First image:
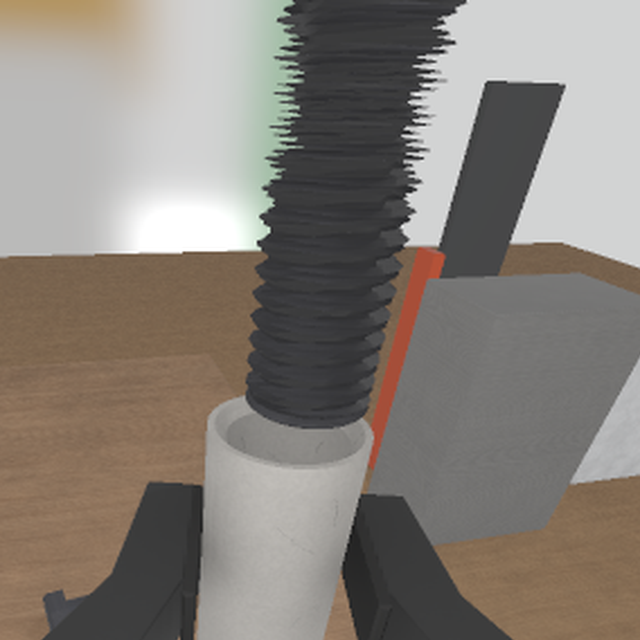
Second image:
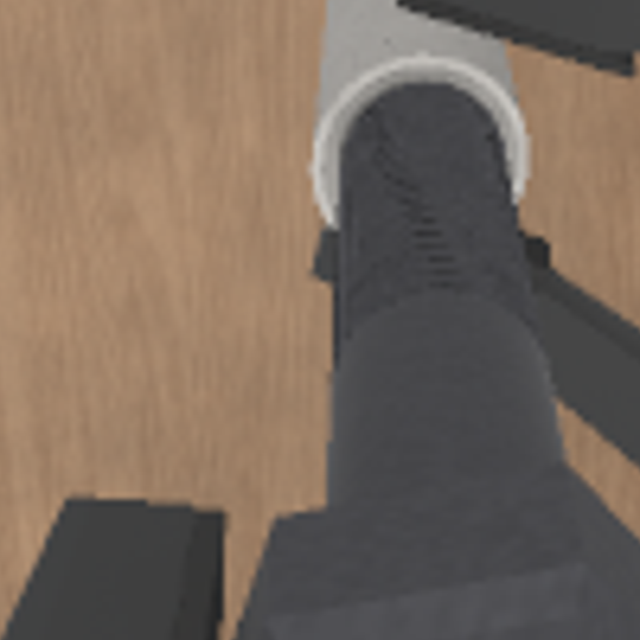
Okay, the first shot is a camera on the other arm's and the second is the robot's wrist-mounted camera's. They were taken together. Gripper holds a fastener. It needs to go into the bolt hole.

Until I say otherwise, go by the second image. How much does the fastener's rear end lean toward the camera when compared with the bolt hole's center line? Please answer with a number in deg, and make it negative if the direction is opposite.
0
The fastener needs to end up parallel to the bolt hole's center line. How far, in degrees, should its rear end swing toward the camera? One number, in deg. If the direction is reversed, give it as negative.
0
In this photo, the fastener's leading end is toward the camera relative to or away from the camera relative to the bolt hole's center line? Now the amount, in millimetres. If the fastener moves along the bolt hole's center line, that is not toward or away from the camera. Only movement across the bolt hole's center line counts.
Toward, 2.1 mm
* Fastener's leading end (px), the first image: (305, 403)
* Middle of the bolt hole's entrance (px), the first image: (289, 426)
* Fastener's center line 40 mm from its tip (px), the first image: (357, 78)
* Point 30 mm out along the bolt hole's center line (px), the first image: (320, 217)
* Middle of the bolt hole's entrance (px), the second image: (419, 166)
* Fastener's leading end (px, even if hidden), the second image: (421, 160)
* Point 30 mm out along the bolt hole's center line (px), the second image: (425, 256)
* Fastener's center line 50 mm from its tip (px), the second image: (434, 329)
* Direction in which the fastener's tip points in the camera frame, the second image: [0.09, -0.57, 0.81]
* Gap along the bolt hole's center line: 4.0 mm
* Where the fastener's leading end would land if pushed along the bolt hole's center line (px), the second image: (421, 149)
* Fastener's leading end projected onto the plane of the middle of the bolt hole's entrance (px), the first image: (301, 425)
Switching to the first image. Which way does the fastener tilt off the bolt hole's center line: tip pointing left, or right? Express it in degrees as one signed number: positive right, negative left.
0
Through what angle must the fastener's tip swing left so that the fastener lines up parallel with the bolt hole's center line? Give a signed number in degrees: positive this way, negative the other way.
0
